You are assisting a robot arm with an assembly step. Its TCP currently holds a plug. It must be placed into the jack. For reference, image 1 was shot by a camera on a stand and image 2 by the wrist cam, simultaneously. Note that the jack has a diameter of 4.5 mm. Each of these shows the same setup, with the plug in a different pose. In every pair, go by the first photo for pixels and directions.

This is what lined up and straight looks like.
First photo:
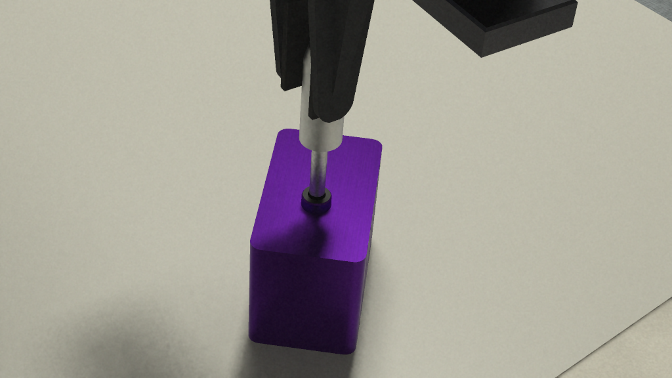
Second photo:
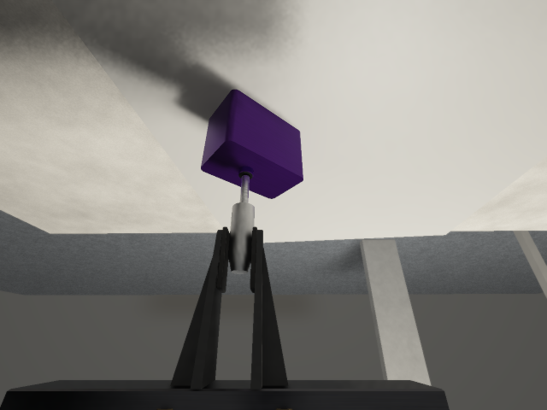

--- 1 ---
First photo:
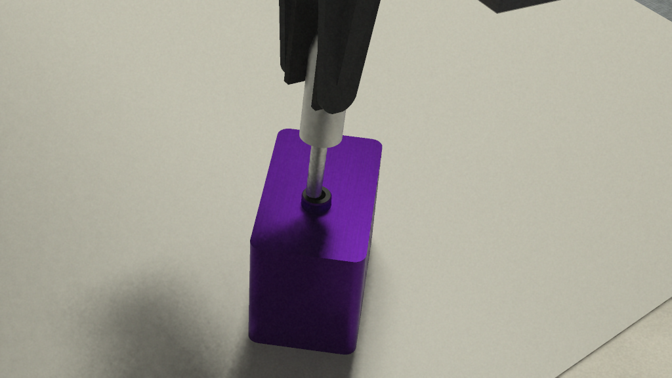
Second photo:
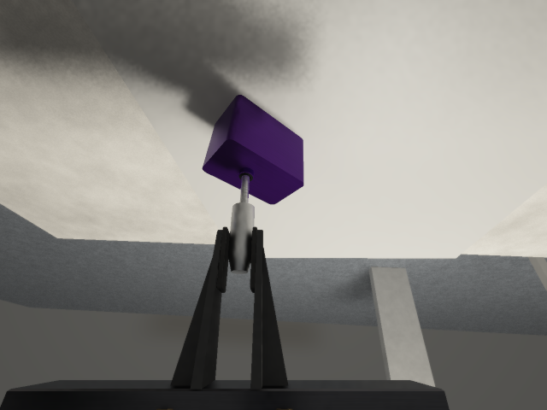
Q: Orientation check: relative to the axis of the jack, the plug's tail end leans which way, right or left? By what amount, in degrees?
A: Right, 3 degrees
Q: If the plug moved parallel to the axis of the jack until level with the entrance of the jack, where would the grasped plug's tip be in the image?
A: (313, 195)
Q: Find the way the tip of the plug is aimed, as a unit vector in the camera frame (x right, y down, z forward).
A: [-0.11, 0.81, 0.58]
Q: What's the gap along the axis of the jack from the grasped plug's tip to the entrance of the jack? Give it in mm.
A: 0 mm

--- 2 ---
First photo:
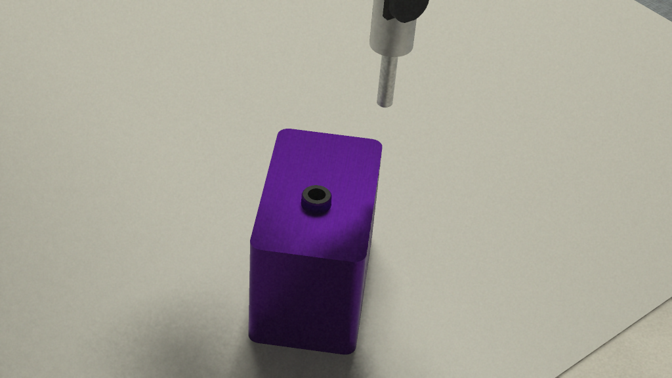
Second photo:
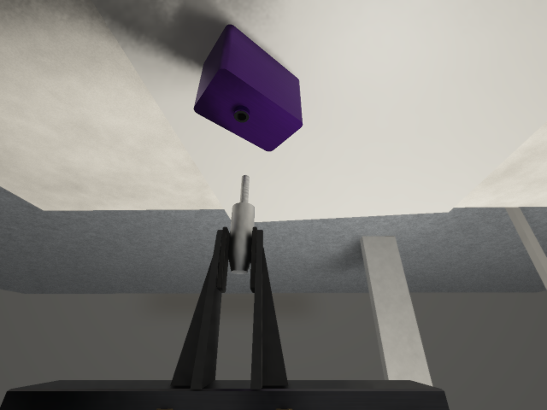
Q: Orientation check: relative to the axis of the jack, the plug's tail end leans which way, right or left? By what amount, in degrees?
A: 0 degrees
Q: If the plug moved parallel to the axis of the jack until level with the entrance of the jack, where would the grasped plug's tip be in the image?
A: (377, 168)
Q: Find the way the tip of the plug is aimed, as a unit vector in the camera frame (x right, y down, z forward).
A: [-0.06, 0.75, 0.66]
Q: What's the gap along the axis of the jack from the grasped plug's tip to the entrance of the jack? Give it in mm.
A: 21 mm

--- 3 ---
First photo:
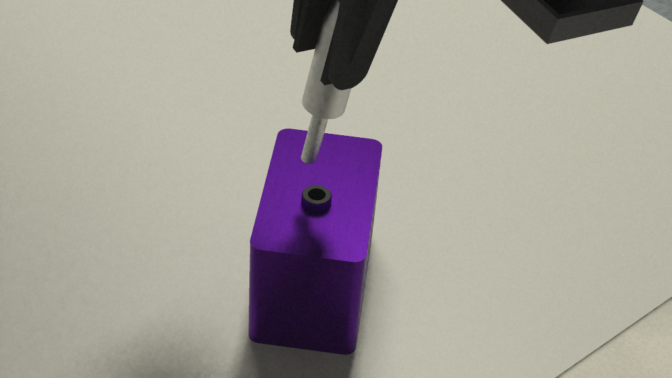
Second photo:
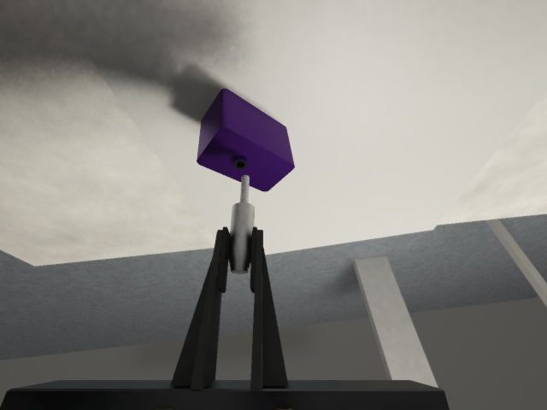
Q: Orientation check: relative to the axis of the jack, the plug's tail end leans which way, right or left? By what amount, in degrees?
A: Right, 9 degrees
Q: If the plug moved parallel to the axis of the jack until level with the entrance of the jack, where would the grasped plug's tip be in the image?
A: (306, 190)
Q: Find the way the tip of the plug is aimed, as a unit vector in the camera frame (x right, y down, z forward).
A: [-0.22, 0.72, 0.66]
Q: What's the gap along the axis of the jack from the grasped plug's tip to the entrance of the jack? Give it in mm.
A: 10 mm

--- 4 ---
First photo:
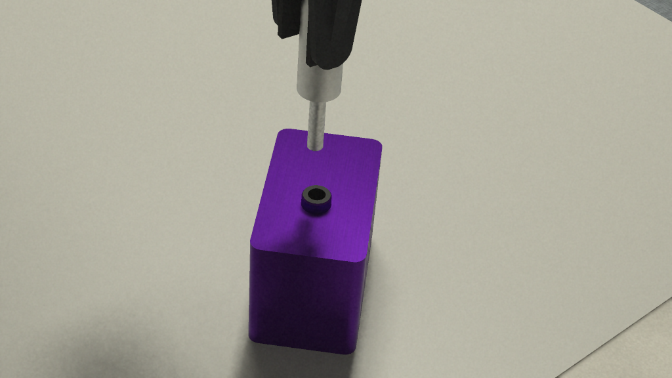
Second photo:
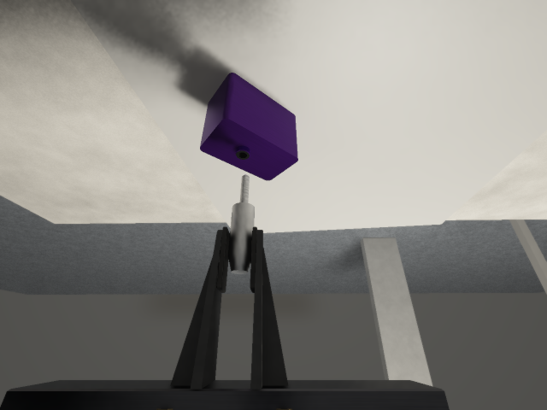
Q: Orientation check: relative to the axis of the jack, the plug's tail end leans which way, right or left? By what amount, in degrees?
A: 0 degrees
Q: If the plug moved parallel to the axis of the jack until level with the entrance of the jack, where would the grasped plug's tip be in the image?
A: (312, 189)
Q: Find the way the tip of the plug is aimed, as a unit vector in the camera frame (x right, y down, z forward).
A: [-0.06, 0.75, 0.66]
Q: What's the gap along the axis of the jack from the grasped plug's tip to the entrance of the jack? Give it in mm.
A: 14 mm
